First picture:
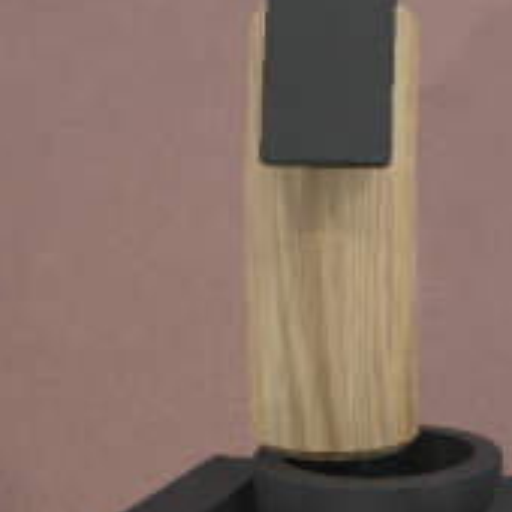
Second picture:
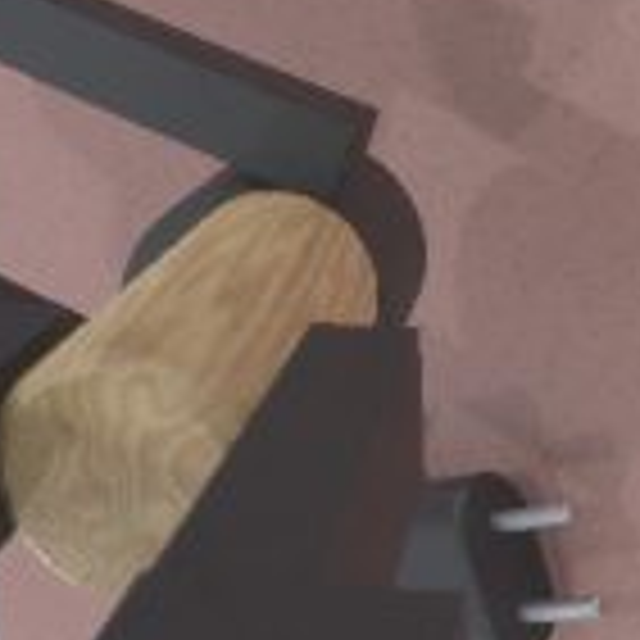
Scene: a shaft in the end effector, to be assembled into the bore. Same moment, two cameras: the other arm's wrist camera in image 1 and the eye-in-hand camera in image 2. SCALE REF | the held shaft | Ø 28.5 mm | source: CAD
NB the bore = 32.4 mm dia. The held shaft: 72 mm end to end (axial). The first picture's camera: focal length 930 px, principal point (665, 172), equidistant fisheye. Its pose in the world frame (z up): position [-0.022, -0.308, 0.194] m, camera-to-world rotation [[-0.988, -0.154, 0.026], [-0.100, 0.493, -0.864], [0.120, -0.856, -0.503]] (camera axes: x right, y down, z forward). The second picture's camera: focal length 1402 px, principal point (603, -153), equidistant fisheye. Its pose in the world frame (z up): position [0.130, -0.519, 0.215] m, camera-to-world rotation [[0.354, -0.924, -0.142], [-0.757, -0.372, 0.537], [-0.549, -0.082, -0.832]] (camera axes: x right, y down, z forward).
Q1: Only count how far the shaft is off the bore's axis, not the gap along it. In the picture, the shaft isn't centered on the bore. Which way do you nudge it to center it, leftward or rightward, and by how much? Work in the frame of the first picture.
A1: Rightward, 6.8 mm
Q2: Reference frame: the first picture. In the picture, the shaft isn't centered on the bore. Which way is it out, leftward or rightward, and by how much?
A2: Leftward, 6.8 mm
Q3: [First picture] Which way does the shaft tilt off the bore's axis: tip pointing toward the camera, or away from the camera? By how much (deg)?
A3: 0 deg
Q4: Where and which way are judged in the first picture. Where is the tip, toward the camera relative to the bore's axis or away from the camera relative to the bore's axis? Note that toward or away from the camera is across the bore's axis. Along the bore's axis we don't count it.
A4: away
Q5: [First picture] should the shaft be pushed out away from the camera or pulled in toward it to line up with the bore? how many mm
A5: pulled in toward the camera, 5.0 mm
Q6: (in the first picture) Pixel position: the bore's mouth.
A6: (377, 450)
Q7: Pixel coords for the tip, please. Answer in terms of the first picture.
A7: (336, 442)
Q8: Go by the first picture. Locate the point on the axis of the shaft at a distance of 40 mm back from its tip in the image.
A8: (330, 202)
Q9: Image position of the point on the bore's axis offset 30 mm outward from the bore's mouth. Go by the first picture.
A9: (372, 268)
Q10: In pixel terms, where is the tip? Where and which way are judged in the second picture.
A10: (282, 284)
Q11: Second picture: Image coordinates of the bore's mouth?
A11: (251, 325)
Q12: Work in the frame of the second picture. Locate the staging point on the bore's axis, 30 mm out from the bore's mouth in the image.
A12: (194, 398)
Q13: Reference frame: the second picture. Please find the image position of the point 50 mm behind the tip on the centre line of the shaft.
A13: (182, 410)
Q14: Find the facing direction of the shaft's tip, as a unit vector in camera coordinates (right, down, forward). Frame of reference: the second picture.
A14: [0.00, 0.01, 1.00]
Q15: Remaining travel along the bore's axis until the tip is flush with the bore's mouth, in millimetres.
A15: 0.4 mm
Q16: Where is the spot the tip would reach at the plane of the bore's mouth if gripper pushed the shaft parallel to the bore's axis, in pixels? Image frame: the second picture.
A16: (282, 283)
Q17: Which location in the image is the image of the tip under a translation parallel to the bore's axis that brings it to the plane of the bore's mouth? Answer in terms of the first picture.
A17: (336, 444)
